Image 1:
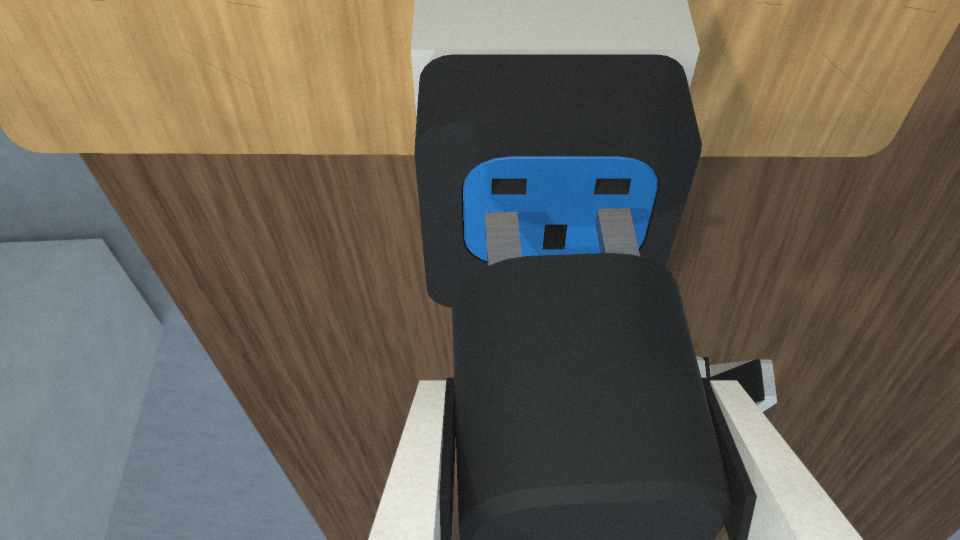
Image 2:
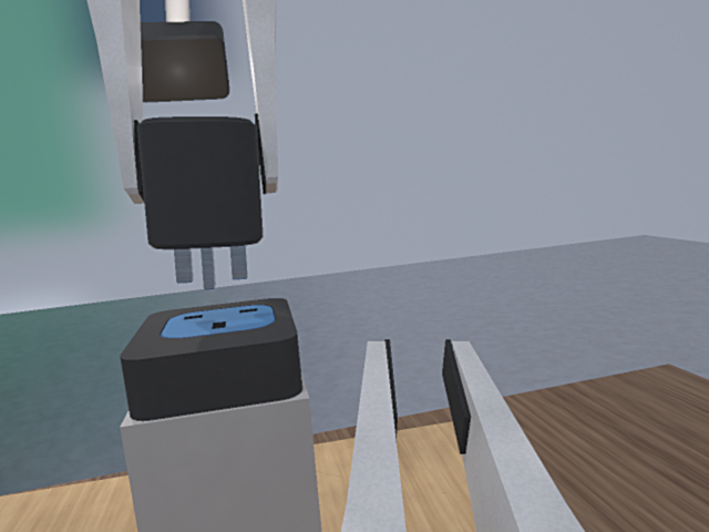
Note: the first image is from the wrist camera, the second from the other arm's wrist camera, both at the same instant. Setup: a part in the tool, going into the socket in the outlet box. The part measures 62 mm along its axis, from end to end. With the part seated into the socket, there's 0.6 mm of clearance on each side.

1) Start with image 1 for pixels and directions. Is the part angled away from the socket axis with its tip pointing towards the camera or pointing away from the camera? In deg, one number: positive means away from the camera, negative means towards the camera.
1
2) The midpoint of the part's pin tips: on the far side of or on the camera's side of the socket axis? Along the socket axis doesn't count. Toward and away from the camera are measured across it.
camera's side
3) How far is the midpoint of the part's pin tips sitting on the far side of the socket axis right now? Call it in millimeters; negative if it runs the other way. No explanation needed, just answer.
-6
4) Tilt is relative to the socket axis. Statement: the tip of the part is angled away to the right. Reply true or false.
false
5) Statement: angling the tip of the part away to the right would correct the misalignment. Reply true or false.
true
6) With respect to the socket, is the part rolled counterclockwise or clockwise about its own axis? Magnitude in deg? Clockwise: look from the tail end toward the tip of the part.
0°
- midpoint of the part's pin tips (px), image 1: (553, 246)
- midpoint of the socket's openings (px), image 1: (557, 215)
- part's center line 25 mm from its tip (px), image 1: (566, 348)
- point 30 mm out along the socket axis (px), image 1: (565, 329)
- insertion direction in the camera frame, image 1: [0.00, -0.80, 0.60]
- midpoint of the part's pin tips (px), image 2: (211, 284)
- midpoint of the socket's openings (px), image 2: (220, 319)
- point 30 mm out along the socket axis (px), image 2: (210, 244)
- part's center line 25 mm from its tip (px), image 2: (206, 221)
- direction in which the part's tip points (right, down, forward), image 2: [0.03, 0.99, 0.15]
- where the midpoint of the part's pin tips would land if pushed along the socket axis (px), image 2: (215, 316)
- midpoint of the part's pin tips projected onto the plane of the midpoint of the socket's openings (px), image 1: (549, 198)
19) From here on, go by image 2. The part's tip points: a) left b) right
a
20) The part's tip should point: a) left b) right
b
